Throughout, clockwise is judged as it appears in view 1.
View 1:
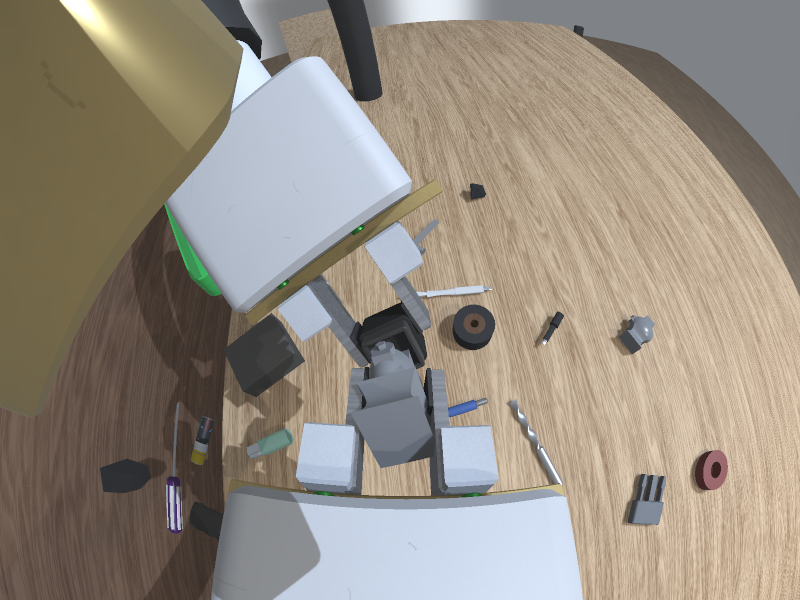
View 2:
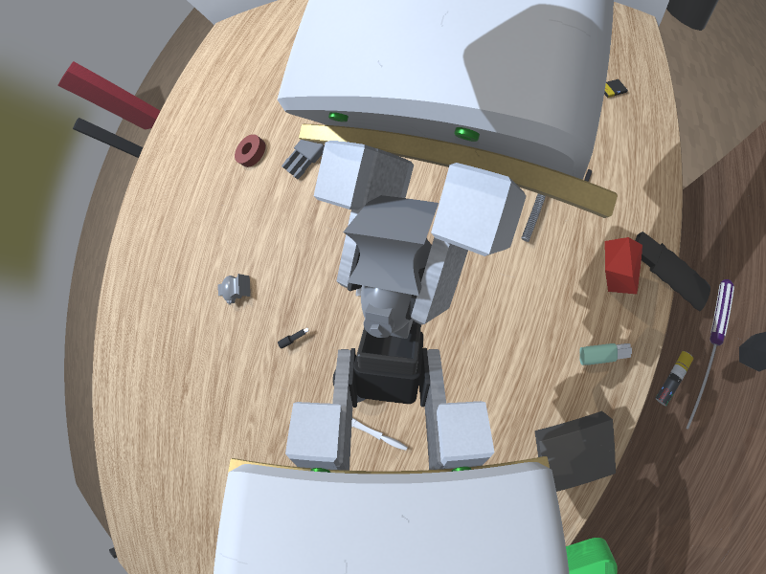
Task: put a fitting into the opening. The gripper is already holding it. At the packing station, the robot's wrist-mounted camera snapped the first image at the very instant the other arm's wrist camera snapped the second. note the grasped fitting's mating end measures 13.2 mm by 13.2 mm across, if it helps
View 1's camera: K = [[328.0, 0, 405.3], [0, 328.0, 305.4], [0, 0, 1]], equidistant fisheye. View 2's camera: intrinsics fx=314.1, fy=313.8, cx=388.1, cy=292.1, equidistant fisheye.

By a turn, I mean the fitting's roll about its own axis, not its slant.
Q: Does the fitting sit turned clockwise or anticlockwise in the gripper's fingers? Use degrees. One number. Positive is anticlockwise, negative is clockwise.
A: 19

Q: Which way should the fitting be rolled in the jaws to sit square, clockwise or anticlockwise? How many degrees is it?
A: clockwise, 19°
